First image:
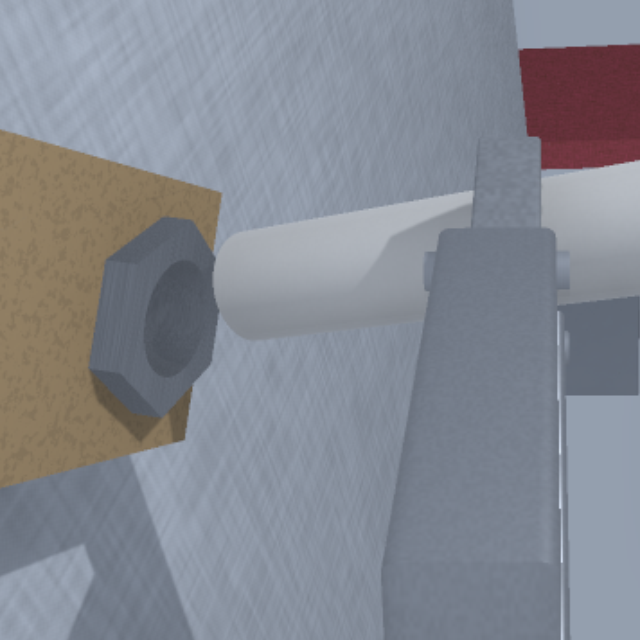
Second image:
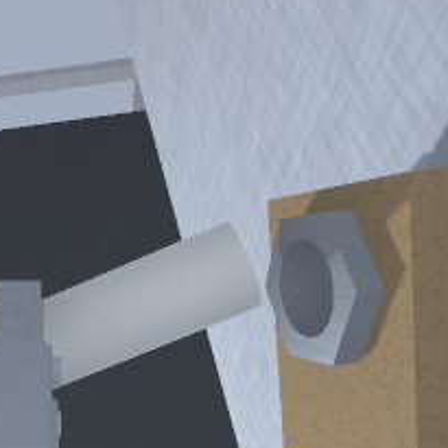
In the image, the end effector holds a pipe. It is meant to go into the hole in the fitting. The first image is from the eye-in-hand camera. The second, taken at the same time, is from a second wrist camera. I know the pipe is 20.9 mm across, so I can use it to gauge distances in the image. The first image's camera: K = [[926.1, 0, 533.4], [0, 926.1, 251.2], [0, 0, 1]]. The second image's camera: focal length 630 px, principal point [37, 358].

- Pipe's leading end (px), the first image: [252, 285]
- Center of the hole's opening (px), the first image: [177, 318]
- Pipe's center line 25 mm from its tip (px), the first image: [363, 269]
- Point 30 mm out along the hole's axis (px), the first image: [333, 341]
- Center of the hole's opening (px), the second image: [304, 289]
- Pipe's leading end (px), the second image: [242, 264]
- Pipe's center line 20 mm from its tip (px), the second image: [159, 298]
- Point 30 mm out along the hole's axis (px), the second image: [173, 307]
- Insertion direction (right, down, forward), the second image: [0.98, -0.14, 0.10]
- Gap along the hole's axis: 10.4 mm
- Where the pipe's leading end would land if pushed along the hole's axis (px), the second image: [285, 258]
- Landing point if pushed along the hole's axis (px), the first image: [201, 278]
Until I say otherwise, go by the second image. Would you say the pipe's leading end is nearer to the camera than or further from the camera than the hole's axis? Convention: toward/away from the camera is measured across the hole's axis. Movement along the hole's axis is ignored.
Further
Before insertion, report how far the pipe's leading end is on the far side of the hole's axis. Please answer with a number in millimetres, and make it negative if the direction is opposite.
7.0
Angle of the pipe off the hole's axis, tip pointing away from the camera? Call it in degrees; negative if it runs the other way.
-15
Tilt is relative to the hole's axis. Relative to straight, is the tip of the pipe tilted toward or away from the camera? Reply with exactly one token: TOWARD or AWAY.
TOWARD
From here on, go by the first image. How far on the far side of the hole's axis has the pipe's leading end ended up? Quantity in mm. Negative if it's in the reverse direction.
6.3
